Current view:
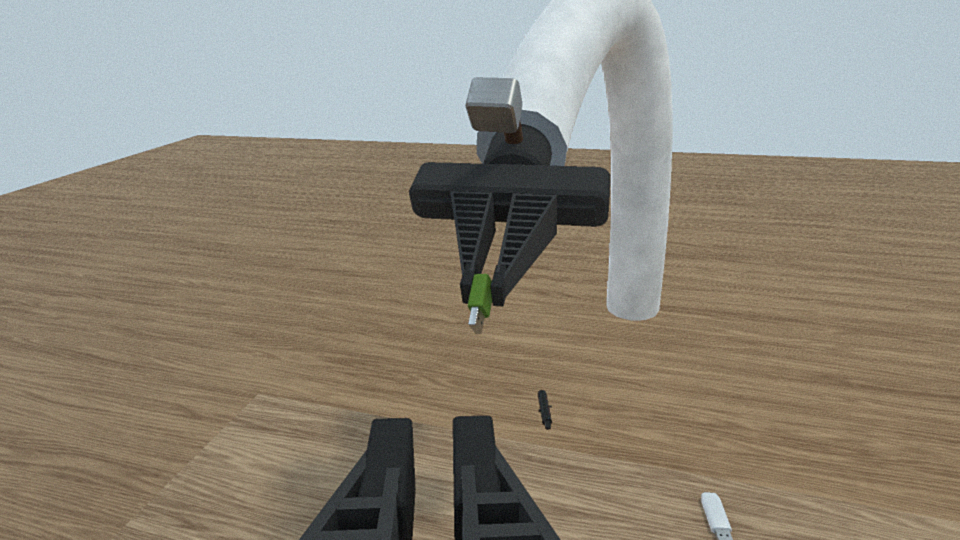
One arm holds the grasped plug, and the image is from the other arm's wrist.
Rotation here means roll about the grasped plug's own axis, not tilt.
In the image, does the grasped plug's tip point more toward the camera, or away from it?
toward

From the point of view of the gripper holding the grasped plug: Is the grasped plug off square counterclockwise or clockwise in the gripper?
clockwise
